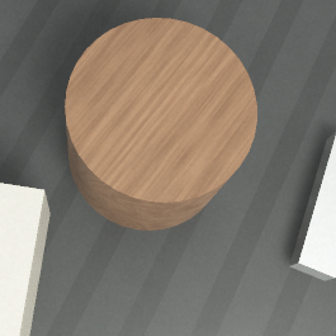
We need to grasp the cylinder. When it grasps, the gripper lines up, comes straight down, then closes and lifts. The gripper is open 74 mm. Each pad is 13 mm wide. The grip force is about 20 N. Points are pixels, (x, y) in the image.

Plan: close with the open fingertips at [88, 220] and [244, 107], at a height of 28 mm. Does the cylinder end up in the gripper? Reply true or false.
true
